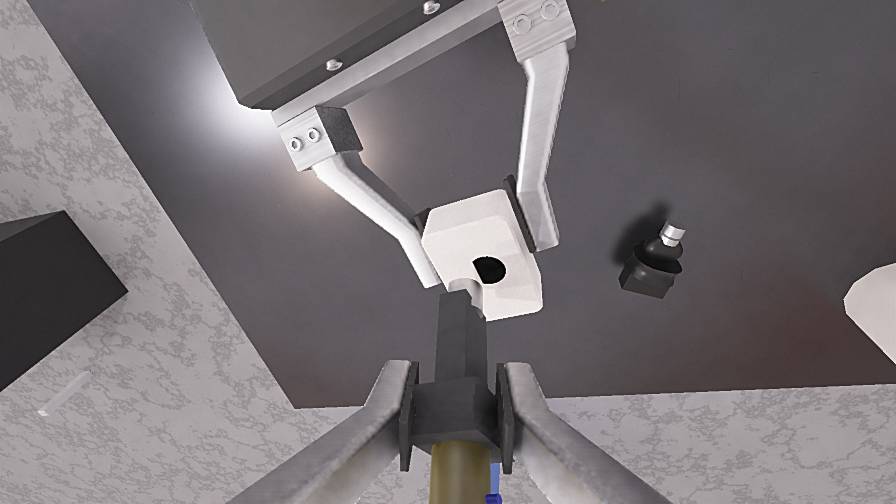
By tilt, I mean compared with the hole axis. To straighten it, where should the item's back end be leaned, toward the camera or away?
It should be leaned toward the camera.
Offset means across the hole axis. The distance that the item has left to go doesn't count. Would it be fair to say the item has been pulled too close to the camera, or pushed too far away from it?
pushed
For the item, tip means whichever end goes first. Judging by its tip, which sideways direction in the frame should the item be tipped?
Right
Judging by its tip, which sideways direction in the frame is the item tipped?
Left
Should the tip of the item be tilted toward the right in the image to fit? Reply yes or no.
yes
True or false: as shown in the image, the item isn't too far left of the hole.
False
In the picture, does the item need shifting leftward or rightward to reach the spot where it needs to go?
It needs shifting rightward.
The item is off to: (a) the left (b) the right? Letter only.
a
